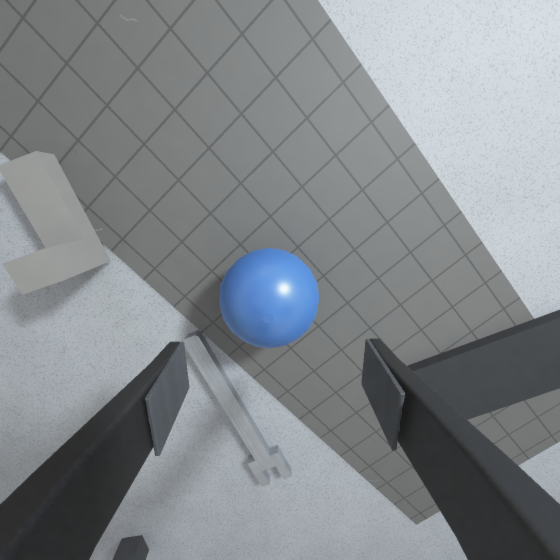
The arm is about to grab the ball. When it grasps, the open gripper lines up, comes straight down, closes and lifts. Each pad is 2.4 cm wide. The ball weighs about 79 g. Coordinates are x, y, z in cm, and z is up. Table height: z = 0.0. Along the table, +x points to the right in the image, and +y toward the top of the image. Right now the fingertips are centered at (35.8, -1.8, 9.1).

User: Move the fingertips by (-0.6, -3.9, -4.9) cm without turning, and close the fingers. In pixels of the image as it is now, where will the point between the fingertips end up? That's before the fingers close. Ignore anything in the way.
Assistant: (267, 371)

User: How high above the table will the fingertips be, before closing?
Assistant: 4.2 cm

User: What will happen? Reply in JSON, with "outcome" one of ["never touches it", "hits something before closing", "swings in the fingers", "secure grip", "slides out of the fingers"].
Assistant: {"outcome": "never touches it"}
